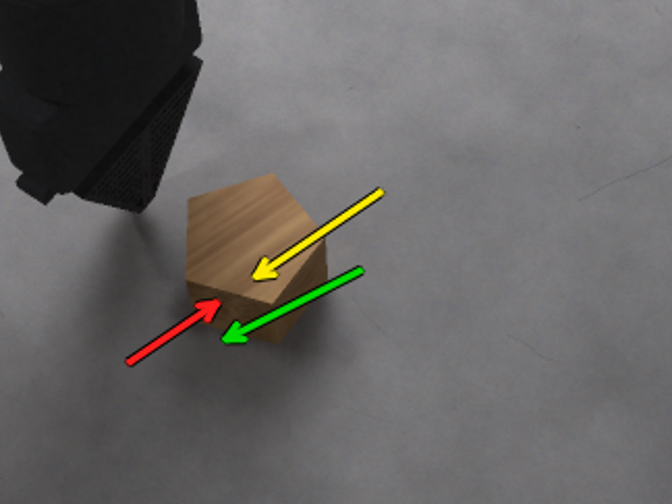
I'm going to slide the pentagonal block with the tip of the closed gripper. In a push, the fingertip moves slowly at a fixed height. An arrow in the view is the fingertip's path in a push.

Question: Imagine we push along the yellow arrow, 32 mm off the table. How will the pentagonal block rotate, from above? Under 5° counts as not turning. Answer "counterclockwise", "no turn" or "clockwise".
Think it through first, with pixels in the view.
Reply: The push goes from [380, 192] to [256, 276].
In the view, it goes mostly left.
The center of mass is at [252, 260]. Projected to the push's height, it's at [250, 248].
The push's line passes below the center of mass.
Pushing left, below the center of mass, turns it clockwise.
Answer: clockwise
